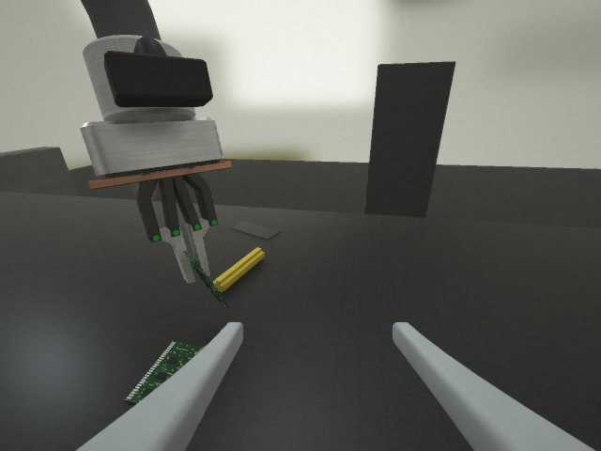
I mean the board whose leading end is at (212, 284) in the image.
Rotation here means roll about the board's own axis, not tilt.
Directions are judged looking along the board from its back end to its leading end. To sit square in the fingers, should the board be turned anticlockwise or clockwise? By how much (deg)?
Anticlockwise, 17°
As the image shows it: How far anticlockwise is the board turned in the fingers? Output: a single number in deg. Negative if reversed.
17
